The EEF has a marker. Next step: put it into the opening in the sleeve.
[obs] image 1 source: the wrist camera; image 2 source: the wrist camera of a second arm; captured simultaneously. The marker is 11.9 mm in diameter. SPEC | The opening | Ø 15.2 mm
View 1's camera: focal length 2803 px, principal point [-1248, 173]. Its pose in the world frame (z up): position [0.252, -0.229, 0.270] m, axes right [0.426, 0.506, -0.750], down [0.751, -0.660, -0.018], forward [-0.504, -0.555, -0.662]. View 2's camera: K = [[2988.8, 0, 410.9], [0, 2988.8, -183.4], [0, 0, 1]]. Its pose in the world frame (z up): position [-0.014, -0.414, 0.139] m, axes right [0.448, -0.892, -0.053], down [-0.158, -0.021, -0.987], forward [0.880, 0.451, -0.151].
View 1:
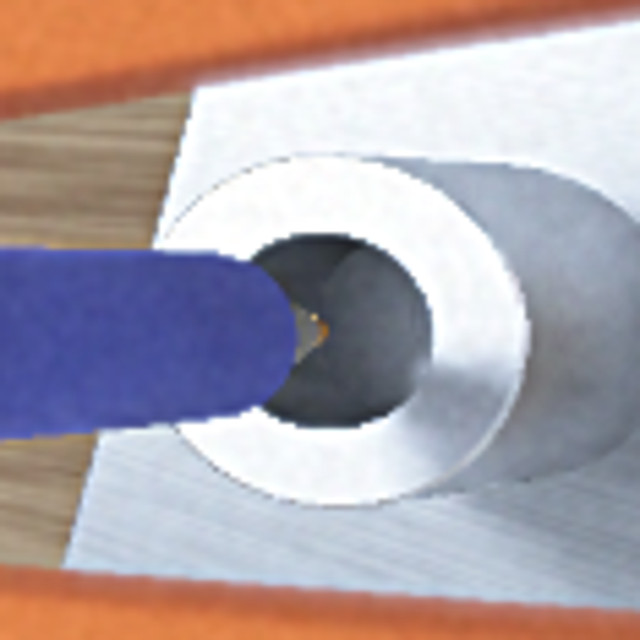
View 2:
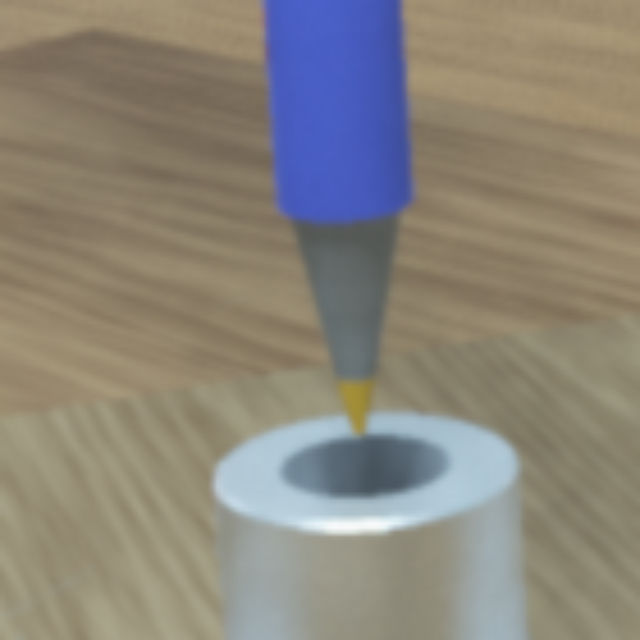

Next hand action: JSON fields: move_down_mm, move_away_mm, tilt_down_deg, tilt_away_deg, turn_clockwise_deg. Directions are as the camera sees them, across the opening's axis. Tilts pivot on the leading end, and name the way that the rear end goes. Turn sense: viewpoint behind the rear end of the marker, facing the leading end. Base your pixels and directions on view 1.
{"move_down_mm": 0.0, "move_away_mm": 0.9, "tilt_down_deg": 0, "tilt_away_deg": 0, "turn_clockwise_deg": 0}
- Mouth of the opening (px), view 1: [321, 330]
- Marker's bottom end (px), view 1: [320, 330]
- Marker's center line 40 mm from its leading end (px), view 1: [82, 340]
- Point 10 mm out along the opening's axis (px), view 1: [268, 333]
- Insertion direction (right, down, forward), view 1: [0.75, 0.02, 0.66]
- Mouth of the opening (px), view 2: [365, 465]
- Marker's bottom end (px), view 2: [359, 432]
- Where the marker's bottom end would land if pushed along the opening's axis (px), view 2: [360, 462]
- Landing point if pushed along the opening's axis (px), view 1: [334, 329]
